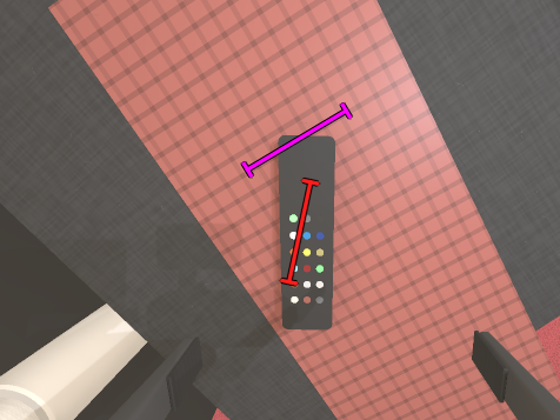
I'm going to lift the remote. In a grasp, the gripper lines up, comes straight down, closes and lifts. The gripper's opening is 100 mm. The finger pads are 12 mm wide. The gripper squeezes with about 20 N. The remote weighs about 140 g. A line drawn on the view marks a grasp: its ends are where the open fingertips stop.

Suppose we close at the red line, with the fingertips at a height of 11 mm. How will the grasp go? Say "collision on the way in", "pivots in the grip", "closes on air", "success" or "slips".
collision on the way in
